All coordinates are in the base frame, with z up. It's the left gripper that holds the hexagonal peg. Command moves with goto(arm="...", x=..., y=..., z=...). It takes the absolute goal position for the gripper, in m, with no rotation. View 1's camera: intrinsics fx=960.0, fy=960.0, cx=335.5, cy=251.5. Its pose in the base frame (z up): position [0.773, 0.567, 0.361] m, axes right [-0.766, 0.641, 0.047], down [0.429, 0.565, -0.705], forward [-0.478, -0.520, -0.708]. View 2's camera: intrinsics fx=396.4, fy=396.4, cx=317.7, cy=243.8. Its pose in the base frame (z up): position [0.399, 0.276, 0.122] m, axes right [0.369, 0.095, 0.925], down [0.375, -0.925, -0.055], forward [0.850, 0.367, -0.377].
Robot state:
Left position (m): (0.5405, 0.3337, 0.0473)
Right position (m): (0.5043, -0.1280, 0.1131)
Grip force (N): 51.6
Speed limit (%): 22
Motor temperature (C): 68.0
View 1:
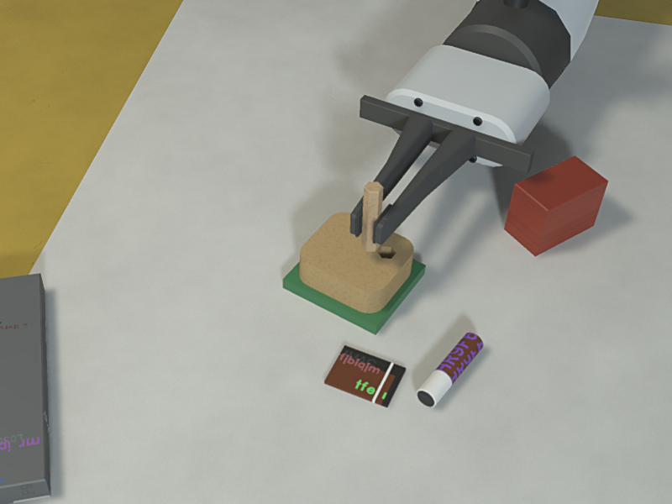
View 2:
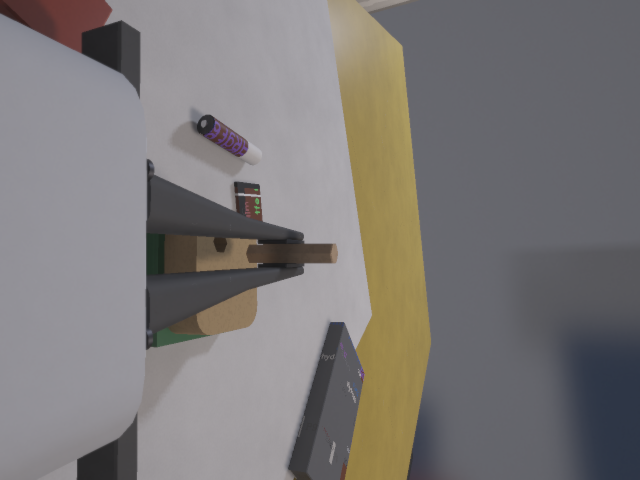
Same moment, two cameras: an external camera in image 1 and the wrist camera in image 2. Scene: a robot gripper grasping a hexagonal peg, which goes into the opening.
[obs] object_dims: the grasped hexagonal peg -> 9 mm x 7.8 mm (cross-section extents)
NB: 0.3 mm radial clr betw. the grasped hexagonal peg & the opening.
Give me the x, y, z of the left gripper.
(0.5405, 0.3337, 0.0473)
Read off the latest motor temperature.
68.0 C
